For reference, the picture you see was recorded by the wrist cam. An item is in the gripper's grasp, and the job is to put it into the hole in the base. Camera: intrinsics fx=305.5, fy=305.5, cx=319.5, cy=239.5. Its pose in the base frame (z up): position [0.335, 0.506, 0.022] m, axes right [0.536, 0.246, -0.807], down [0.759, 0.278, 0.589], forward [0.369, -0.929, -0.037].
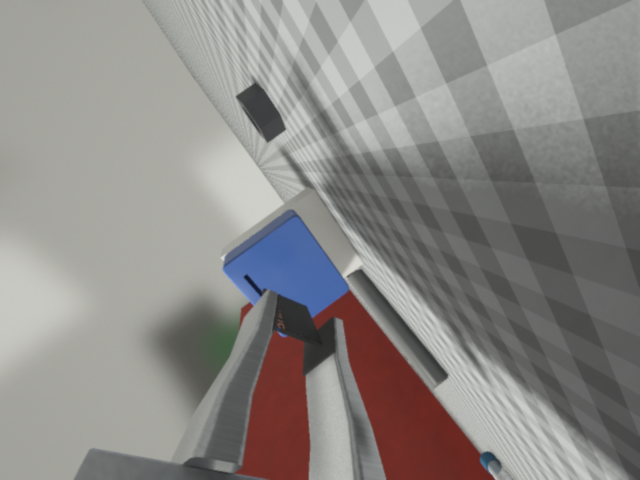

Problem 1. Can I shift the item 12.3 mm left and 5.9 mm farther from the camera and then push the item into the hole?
No. Roll the item 25° clockwise, as seen from its tail end. Then make that move, and push it straight in.
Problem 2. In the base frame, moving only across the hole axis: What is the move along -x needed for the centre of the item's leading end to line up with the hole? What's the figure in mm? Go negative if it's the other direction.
0.0
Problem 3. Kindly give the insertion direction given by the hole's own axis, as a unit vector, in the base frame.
[0.00, -1.00, 0.00]
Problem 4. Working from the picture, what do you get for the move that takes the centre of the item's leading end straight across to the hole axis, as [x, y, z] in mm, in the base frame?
[0.0, 0.0, 13.6]
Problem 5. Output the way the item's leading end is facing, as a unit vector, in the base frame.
[0.00, -1.00, 0.00]
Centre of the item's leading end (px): (284, 298)
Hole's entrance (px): (258, 290)
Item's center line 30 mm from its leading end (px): (295, 333)
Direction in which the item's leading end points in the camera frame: [-0.25, -0.28, 0.93]
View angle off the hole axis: 26°
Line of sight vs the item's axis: 28°
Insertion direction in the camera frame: [-0.25, -0.28, 0.93]
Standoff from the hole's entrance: 27.7 mm
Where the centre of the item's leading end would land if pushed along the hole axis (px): (278, 276)
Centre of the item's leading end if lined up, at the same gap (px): (261, 315)
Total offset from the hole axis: 13.6 mm
